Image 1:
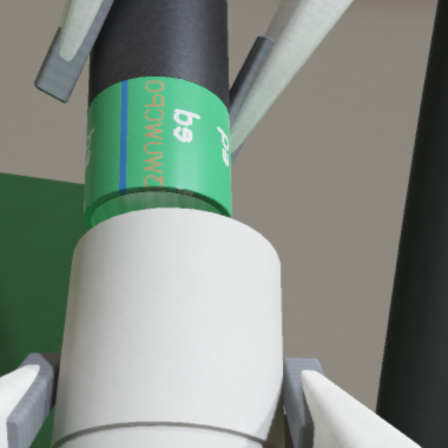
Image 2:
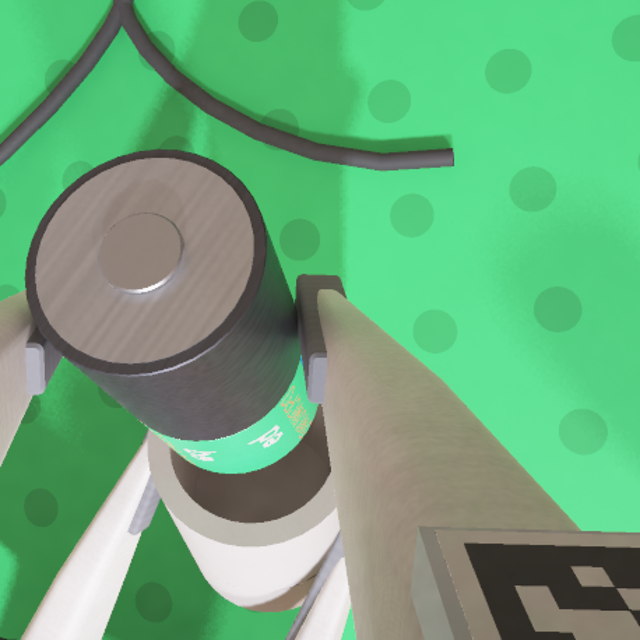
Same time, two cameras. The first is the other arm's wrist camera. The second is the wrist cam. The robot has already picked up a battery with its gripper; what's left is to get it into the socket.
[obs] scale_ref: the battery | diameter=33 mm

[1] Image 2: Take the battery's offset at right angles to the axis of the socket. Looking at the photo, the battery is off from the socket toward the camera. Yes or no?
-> No

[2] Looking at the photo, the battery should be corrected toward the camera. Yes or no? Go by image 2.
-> Yes

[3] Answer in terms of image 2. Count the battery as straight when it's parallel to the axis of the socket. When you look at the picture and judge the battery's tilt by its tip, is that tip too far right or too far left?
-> The tip is too far right.

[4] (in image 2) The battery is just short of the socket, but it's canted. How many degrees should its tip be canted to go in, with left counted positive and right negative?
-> +8°

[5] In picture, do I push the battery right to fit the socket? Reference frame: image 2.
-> Yes

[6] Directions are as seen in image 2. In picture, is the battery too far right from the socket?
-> No

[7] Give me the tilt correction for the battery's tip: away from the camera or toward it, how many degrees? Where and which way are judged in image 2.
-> Toward the camera, 5°

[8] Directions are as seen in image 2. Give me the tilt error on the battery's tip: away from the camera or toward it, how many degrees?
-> Away from the camera, 5°
